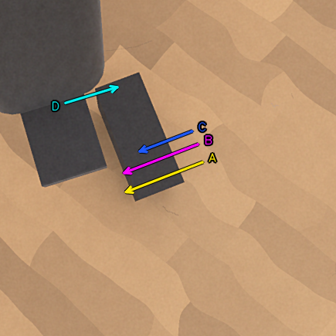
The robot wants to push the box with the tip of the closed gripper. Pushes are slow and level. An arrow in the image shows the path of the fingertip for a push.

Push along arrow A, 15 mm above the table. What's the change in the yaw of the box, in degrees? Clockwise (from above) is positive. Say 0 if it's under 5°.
47

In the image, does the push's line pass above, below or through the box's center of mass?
Below it

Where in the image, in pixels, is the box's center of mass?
(137, 141)

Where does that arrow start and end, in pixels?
From (202, 162) to (126, 192)
